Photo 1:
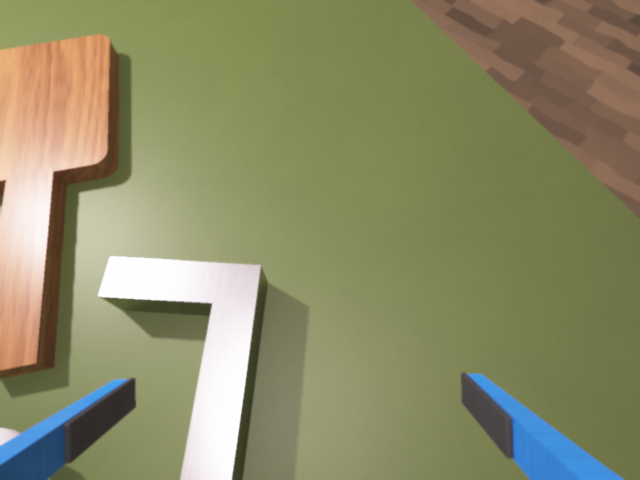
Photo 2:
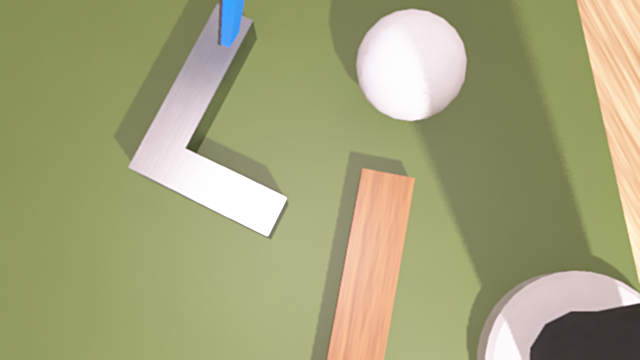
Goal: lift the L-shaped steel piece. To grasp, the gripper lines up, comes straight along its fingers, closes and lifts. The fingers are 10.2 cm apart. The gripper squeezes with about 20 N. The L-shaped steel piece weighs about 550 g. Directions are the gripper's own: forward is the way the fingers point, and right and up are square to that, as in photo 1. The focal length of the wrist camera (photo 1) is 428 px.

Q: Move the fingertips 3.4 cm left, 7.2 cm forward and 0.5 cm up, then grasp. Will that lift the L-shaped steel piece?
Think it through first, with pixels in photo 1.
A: Open fingertips: (133, 331) and (343, 327)
Their height above the table: 0.8 cm
Way in: clear.
The fingers overlap it by 2.0 cm from their tips.
Width at the pads: 2.0 cm
Once gripped, the pads press on it head-on.
Weight: about 550 g
Center of mass: (206, 335)
The pads can hold that.
Answer: Yes

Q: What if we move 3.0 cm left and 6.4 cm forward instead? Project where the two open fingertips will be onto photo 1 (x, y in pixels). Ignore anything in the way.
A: (134, 345) and (353, 341)

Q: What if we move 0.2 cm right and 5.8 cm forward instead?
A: (198, 347) and (425, 343)
